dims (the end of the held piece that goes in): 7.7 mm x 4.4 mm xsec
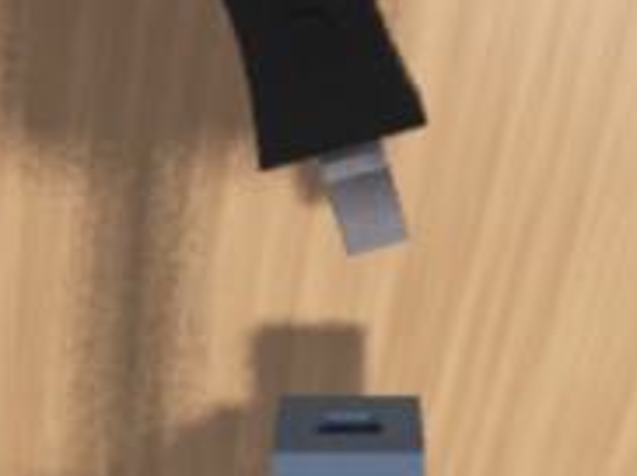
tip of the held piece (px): (378, 242)
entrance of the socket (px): (349, 423)
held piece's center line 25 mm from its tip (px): (316, 41)
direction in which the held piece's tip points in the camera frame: [0.28, 0.84, 0.47]
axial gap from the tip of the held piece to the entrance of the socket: 22.5 mm
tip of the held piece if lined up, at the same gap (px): (348, 251)
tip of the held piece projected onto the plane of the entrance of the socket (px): (377, 411)
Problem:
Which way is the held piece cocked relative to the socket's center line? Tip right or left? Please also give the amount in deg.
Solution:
right, 16°
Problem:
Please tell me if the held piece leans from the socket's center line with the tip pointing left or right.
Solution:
right
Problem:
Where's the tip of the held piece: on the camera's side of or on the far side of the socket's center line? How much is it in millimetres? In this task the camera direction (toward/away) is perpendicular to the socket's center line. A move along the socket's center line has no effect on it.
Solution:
far side, 3.1 mm
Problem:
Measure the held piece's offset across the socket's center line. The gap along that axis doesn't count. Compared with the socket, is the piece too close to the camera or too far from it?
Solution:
Too far
